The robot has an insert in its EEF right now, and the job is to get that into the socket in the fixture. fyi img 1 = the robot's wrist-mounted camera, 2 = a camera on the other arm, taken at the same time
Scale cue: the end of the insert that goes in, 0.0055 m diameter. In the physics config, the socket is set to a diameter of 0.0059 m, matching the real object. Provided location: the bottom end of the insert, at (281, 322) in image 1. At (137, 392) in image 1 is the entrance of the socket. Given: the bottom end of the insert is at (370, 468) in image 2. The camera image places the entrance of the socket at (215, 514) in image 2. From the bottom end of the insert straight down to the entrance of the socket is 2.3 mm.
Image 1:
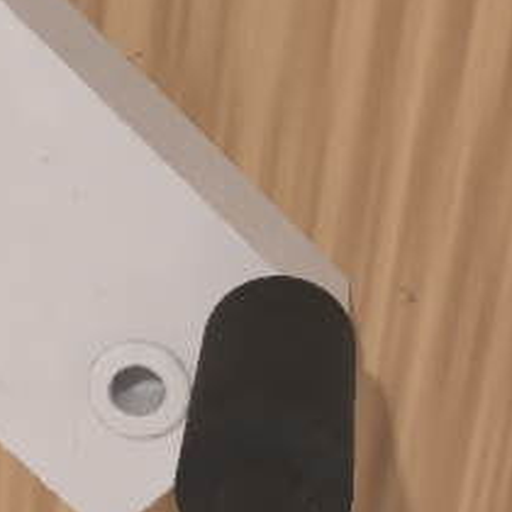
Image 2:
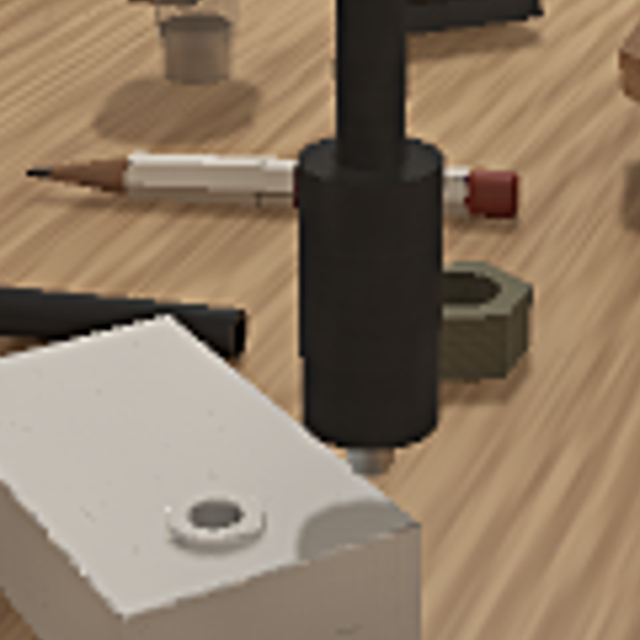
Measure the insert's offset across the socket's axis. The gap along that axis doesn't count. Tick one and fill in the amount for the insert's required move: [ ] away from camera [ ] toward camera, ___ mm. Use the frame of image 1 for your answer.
Away from camera, 12 mm

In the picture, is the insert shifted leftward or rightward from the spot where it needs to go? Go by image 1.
It's shifted rightward.

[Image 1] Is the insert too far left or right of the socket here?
right
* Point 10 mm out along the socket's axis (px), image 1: (126, 434)
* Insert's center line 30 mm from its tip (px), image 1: (267, 456)
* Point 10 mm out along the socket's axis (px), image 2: (210, 432)
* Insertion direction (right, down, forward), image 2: [-0.05, 0.84, 0.53]
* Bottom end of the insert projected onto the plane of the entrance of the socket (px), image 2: (371, 487)
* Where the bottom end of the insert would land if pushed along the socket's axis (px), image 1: (282, 313)

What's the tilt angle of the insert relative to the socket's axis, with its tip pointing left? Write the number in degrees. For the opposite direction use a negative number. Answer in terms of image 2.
0
